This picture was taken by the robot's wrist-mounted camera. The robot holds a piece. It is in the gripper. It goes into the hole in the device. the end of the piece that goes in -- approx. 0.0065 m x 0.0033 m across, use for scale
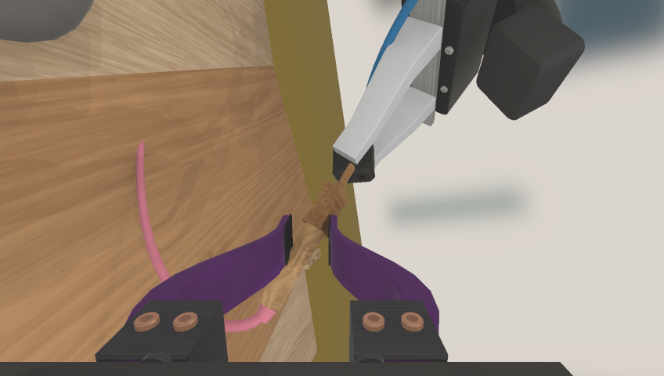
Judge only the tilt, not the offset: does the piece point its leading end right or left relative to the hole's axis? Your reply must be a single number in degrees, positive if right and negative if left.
28.0

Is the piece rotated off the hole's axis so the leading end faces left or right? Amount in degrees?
right, 28.0°

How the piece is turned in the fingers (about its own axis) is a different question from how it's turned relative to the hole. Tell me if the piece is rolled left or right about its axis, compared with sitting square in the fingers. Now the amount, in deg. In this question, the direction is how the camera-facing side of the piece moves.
Can't tell exactly from this view: somewhere between 39.0° left and 2.0° left. A closer look or another angle would help.

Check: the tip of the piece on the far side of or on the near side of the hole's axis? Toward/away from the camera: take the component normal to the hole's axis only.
near side

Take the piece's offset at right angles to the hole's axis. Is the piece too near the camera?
Yes

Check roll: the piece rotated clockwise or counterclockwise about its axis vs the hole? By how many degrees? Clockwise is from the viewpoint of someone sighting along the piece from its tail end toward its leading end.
Hard to tell from this view: somewhere between 27.0° clockwise and 10.0° counterclockwise. I'd look again from closer, or from another side.

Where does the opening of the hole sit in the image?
(361, 177)

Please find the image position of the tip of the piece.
(352, 166)

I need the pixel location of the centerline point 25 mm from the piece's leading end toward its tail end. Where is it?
(328, 206)

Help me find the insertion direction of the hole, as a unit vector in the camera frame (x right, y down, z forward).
[0.02, -0.93, 0.37]

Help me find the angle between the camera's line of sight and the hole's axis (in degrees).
66.4°

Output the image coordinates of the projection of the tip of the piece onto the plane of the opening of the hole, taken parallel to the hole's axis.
(352, 160)
